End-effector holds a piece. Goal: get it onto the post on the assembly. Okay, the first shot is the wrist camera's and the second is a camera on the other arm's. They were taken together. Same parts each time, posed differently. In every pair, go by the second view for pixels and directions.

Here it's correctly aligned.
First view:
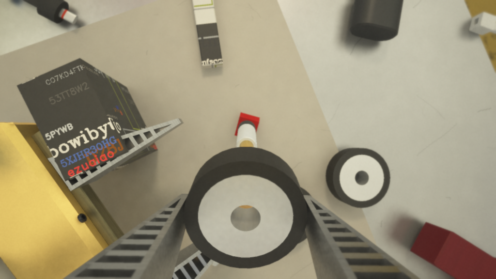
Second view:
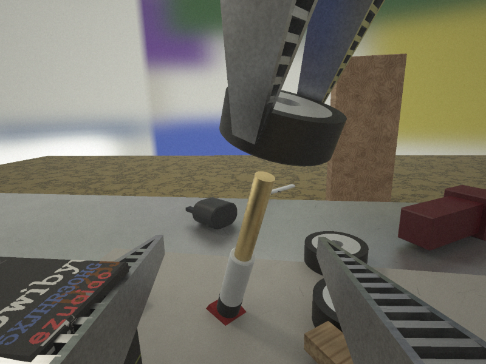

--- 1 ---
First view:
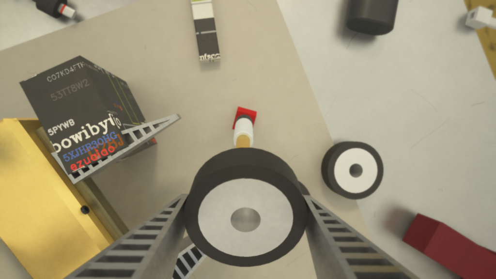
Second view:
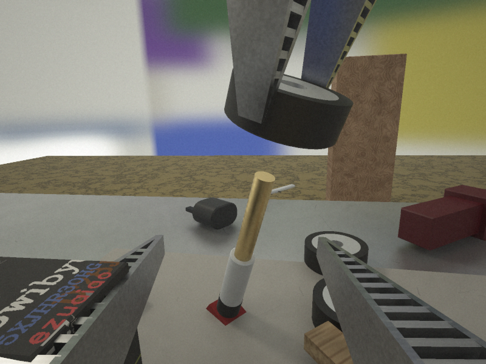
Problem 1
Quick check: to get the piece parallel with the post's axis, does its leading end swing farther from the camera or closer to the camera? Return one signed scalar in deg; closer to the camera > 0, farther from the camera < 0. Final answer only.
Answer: 0.6
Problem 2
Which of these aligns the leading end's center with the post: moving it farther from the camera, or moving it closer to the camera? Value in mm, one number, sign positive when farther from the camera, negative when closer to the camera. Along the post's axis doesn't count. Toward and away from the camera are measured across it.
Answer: -2.3
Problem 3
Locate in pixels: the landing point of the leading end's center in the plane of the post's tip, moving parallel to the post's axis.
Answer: (265, 174)
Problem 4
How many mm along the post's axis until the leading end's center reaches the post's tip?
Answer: 22.8 mm
